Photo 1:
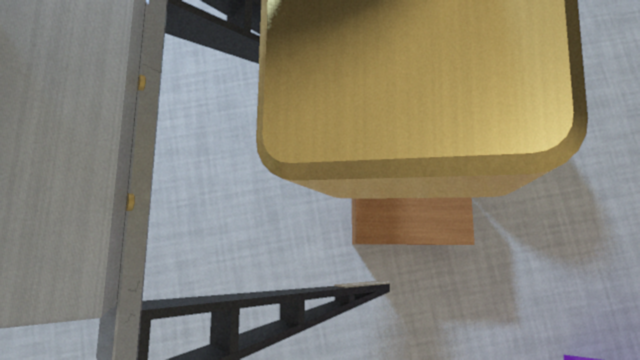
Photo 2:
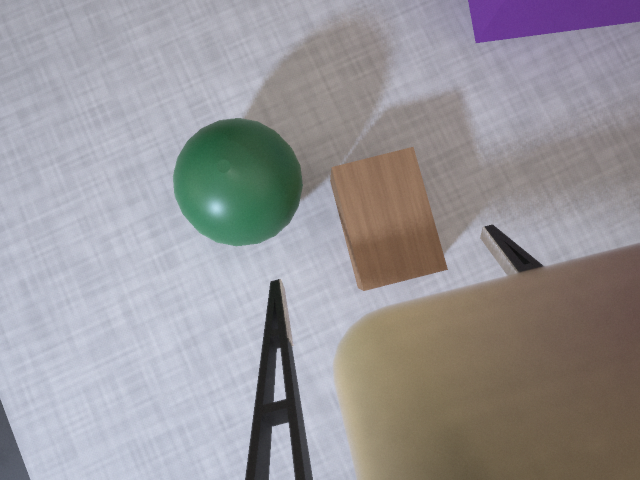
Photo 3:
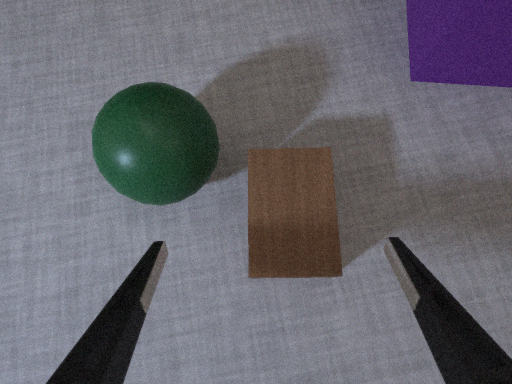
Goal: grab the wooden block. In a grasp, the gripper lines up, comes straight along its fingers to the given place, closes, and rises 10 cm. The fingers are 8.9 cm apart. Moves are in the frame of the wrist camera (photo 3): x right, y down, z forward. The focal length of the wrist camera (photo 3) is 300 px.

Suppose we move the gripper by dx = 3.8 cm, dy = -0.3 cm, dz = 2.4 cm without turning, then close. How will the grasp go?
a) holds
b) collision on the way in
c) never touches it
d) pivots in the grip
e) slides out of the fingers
b

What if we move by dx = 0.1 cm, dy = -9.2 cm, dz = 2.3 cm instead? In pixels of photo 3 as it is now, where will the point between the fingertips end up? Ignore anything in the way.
[273, 47]

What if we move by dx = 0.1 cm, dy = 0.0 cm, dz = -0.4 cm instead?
[278, 247]
